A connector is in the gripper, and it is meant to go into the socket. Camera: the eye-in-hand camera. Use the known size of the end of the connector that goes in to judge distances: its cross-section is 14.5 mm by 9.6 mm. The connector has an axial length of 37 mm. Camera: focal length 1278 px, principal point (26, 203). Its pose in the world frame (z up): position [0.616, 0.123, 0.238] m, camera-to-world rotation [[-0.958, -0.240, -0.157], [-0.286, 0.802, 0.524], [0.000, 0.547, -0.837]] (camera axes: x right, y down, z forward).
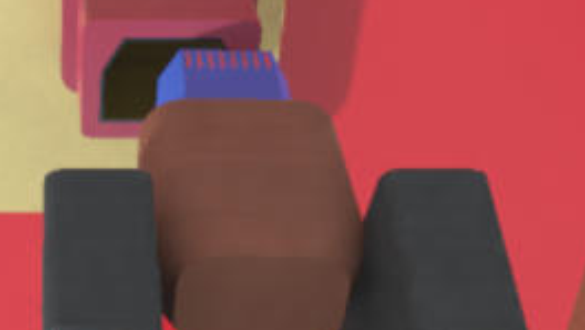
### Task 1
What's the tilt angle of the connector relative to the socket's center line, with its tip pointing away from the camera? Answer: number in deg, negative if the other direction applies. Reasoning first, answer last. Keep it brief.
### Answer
Tip at (221, 85)
30 mm back along its center line: (251, 251)
If it were straight, that would be at (261, 234)
The difference has a component of 15.1 px away from the camera
At about 8.47 px/mm, that's 15.1 / 8.47 = 1.8 mm
Its rear end leans asin(1.8 / 30) = 3° that way, so its tip points towards the camera
Answer: -3
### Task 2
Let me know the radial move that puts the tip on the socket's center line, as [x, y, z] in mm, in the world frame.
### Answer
[5.5, 1.9, 0.0]
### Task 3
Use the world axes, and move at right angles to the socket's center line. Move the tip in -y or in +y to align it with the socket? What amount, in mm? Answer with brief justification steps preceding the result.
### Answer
Move right ≈ -5.7 mm, along [-0.84, -0.54, 0.00]
Move away from the camera ≈ -1.4 mm, along [-0.54, 0.84, 0.00]
y: -5.7 × -0.54 + -1.4 × 0.84 = 1.9 mm
Answer: 1.9 mm +y
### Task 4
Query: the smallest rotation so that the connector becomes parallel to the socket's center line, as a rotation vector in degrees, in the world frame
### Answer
[4, 0, 0]
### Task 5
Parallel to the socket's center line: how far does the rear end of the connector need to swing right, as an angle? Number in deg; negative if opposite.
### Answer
3
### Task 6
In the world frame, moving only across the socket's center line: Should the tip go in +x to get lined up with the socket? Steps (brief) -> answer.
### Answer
Move right ≈ -5.7 mm, along [-0.84, -0.54, 0.00]
Move away from the camera ≈ -1.4 mm, along [-0.54, 0.84, 0.00]
x: -5.7 × -0.84 + -1.4 × -0.54 = 5.5 mm
Answer: Yes
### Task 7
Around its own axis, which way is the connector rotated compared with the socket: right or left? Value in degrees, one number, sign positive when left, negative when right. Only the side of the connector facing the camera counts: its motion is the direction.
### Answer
0
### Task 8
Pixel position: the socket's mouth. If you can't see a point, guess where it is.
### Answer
(169, 80)
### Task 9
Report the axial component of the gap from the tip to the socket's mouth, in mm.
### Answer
1.6
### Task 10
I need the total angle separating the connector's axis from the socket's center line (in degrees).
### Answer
4
